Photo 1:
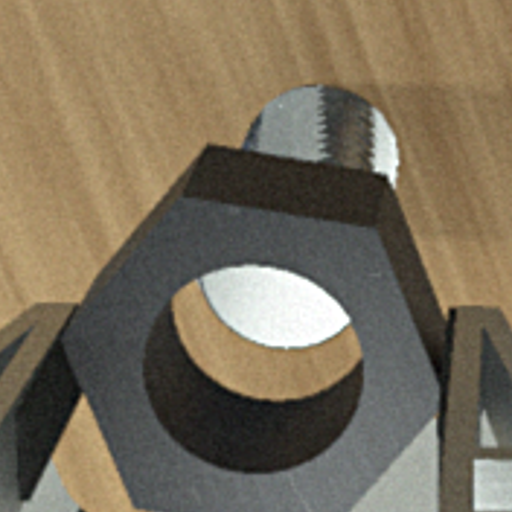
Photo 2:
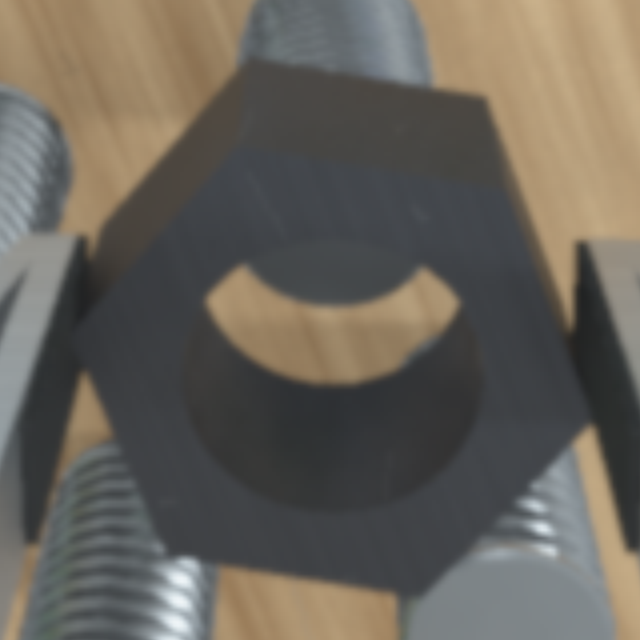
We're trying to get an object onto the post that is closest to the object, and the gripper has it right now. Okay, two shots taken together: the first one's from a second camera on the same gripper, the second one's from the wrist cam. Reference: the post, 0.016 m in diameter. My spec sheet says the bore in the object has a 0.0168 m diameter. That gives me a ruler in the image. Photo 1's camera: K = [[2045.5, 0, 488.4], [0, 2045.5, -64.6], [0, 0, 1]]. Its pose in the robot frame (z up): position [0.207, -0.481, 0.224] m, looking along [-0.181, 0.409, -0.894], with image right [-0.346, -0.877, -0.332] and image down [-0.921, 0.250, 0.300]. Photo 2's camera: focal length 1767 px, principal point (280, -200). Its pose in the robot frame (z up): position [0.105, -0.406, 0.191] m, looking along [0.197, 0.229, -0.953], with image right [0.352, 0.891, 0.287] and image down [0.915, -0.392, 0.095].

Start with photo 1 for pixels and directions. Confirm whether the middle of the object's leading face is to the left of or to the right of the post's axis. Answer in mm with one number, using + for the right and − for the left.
0

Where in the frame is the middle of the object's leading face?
(274, 304)

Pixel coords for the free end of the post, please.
(284, 267)

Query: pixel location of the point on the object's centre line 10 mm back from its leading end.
(259, 352)

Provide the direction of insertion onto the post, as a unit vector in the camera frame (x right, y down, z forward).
[0.02, -0.20, 0.98]

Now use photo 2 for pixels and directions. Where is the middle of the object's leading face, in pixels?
(332, 262)

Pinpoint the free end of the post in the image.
(333, 208)

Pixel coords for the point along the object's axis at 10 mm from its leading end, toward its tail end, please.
(332, 345)

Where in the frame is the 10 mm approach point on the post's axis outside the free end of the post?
(333, 280)

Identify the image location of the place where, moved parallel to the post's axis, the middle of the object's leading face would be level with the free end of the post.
(332, 206)

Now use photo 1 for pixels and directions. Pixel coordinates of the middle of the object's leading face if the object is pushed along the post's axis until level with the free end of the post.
(286, 269)
